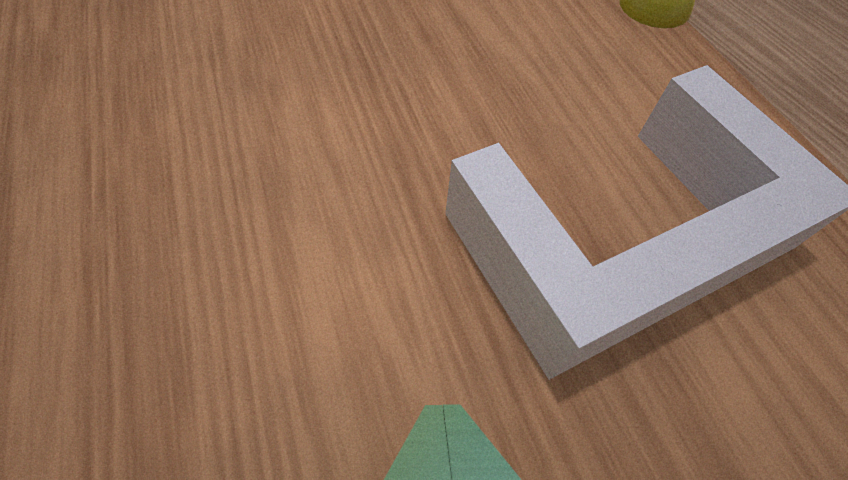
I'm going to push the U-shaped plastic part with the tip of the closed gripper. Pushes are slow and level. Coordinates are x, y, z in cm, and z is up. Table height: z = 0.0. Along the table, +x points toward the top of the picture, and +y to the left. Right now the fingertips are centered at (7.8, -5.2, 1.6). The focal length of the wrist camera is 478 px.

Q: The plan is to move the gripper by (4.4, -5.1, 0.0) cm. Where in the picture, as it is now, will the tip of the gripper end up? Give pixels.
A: (592, 286)

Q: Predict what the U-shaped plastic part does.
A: It slides along with almost no turn.

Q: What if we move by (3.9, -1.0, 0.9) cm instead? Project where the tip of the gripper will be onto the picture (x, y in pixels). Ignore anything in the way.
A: (472, 287)

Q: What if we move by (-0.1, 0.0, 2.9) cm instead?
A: (449, 403)

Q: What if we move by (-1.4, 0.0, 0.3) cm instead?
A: (443, 477)
